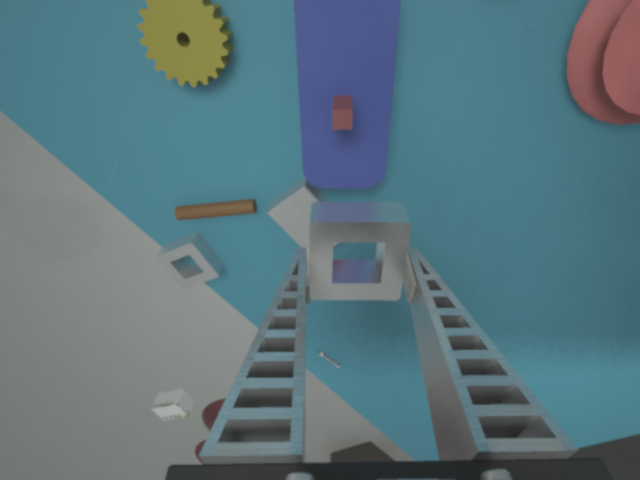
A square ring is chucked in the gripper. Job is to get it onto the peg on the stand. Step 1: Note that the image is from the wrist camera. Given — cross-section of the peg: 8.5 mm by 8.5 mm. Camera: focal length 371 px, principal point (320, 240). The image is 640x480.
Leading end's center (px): (354, 240)
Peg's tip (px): (342, 119)
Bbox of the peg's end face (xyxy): [332, 109, 352, 129]
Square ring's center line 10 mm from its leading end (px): (356, 256)
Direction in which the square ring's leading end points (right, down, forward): [0.00, -0.54, 0.84]
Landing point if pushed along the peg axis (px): (351, 177)
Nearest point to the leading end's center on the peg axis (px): (341, 170)
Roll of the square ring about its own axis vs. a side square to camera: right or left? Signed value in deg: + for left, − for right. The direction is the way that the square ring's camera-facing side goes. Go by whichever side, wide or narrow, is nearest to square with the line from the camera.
-10.2
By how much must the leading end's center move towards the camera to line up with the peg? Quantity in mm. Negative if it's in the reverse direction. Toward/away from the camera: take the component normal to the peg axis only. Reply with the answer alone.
+27.3
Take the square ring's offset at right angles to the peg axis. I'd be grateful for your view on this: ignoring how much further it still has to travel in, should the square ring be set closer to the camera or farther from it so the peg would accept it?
closer
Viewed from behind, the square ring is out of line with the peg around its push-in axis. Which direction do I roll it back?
Counterclockwise
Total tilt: 4.3°
